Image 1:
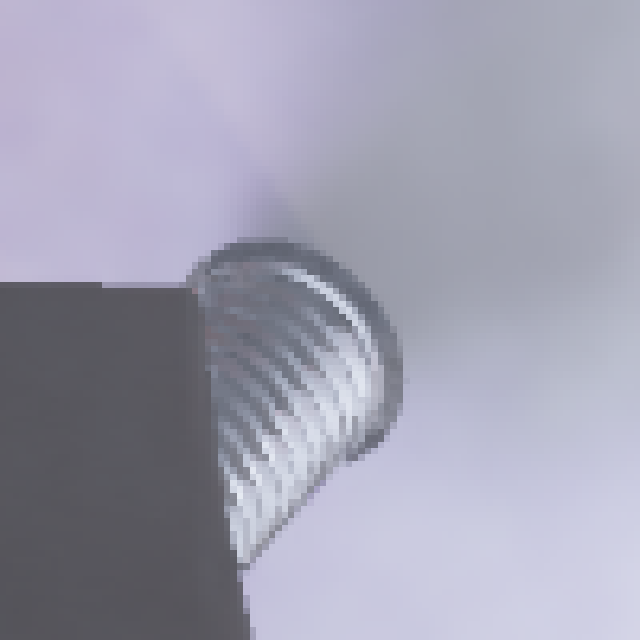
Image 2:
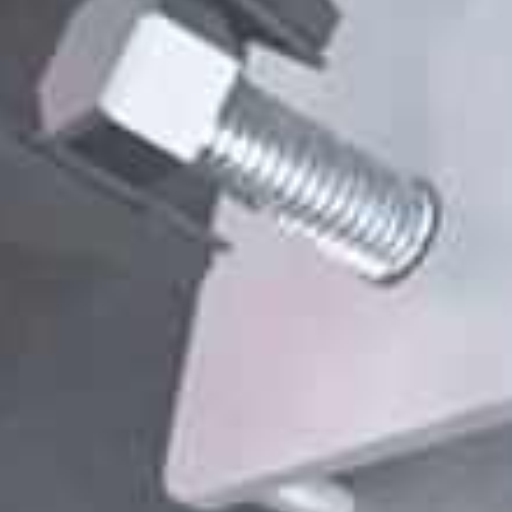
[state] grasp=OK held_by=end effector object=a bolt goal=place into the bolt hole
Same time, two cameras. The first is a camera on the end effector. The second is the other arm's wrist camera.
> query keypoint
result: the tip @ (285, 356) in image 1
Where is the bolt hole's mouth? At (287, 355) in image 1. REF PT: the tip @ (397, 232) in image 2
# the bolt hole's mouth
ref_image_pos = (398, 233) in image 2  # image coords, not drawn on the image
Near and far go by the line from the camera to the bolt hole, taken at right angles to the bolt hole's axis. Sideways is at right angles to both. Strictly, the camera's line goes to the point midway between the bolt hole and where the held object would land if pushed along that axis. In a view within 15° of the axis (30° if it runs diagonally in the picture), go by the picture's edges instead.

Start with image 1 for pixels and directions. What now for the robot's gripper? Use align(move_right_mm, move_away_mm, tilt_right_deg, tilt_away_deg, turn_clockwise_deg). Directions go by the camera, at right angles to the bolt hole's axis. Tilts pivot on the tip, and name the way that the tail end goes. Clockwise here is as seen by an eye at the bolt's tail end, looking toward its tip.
align(0.0, 0.0, 0, 0, 0)
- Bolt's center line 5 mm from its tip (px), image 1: (236, 408)
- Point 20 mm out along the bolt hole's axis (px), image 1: (77, 575)
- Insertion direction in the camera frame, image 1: [0.44, -0.48, 0.76]
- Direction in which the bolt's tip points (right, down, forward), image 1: [0.44, -0.48, 0.76]
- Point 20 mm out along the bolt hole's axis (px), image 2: (234, 137)
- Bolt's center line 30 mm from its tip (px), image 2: (142, 83)
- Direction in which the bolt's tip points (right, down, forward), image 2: [0.76, 0.41, 0.51]
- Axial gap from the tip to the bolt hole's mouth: 0.2 mm
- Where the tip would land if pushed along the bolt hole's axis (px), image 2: (398, 233)
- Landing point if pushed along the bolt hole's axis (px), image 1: (287, 355)
